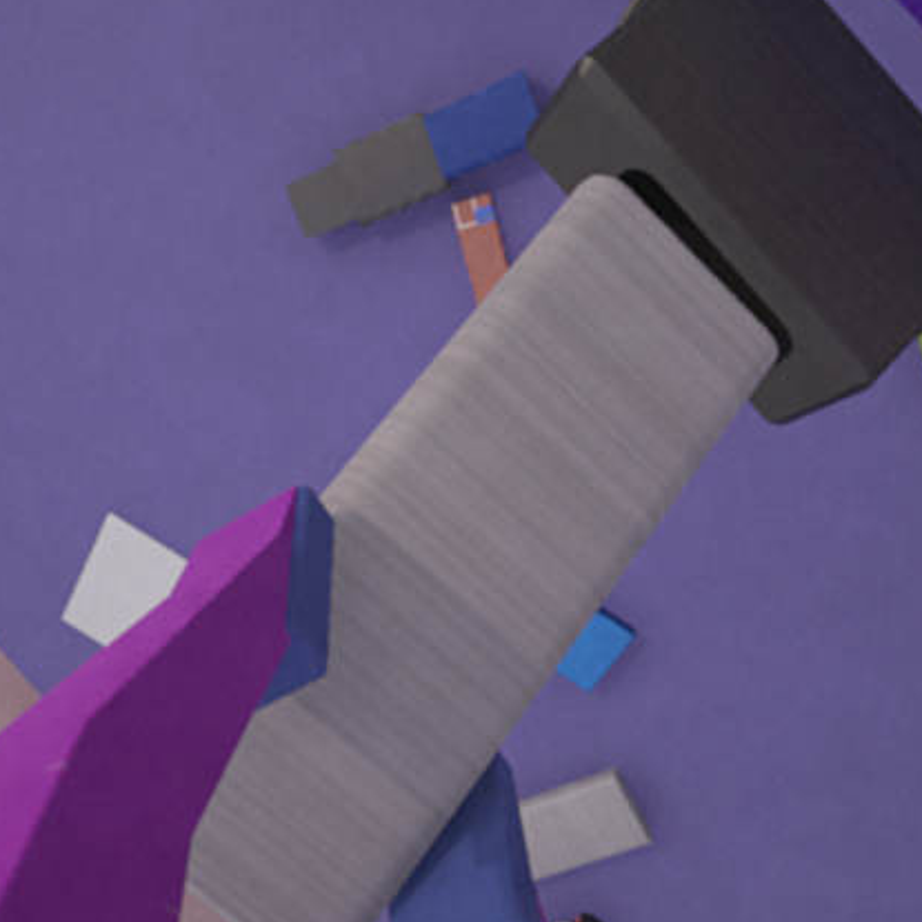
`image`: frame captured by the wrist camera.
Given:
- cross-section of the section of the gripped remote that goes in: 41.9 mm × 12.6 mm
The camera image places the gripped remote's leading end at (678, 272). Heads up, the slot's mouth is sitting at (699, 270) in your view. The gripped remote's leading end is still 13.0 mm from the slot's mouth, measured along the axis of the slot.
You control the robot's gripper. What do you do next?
Swing the gripped remote's rear end 8 degrees toward the top of the picture, pivoting on its tip. Turn it 5 degrees anticlockwise, as seen from its rear end. Move the gripped remote 2.1 mm toward the bottom of the picture and 12.1 mm away from the viewer. Then push it straight in.
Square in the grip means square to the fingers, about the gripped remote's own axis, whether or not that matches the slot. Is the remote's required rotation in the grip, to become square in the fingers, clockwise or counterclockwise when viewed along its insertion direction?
Clockwise
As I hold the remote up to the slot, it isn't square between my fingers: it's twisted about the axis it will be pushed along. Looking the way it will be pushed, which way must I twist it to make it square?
Clockwise
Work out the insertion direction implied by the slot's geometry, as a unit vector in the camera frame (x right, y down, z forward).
[0.70, -0.66, 0.28]
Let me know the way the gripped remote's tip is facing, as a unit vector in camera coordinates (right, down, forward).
[0.60, -0.75, 0.26]
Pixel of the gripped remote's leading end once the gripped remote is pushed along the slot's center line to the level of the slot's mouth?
(727, 225)
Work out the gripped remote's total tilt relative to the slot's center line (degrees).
8 degrees
